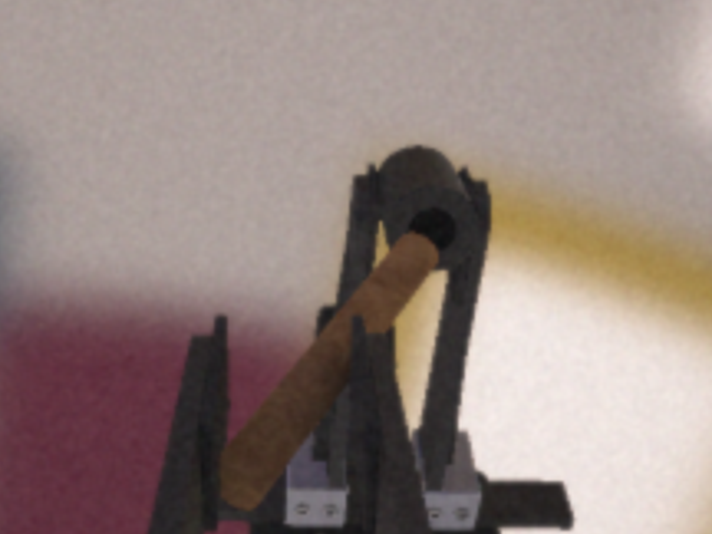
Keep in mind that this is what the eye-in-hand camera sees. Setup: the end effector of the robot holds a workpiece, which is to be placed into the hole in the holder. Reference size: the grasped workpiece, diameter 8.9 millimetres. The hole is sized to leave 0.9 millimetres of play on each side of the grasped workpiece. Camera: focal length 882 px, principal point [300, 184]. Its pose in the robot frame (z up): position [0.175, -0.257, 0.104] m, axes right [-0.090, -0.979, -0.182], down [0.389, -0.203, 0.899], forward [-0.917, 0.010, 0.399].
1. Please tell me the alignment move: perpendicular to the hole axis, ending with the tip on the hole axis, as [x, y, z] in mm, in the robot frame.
[-0.5, -6.2, 2.2]
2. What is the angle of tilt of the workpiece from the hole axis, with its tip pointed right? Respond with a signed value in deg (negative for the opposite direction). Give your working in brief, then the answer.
Tip at [417, 252]
50 mm back along its center line: [285, 419]
If it were straight, that would be at [464, 403]
The difference has a component of 179.9 px left
At about 6.56 px/mm, that's 179.9 / 6.56 = 27.4 mm
Its back end leans asin(27.4 / 50) = 33° that way, so its tip points right
Answer: 33
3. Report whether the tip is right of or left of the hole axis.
left
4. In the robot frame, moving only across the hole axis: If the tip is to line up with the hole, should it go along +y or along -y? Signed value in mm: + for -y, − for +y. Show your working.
Move right ≈ 4.3 mm, along [-0.10, -0.86, -0.50]
Move farther from the camera ≈ 5.1 mm, along [-0.01, -0.50, 0.86]
y: 4.3 × -0.86 + 5.1 × -0.5 = -6.2 mm
Answer: 6.2
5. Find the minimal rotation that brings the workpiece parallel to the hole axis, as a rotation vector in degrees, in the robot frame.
[0, 16, -29]
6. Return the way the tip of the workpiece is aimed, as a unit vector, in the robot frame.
[-0.89, -0.40, -0.23]
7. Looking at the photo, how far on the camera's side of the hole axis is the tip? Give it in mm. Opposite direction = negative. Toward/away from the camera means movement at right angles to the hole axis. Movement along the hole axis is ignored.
5.1
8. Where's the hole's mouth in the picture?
[432, 230]
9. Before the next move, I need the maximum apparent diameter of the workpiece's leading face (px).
45
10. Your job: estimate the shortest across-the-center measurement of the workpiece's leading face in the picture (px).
33
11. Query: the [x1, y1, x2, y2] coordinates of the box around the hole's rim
[407, 208, 456, 252]
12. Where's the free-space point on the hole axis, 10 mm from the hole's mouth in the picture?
[439, 251]
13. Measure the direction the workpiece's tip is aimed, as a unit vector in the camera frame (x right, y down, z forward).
[0.51, -0.47, 0.72]
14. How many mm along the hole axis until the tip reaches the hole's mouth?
17.3 mm
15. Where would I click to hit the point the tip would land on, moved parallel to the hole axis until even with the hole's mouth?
[406, 216]
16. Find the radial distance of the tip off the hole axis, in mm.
6.6
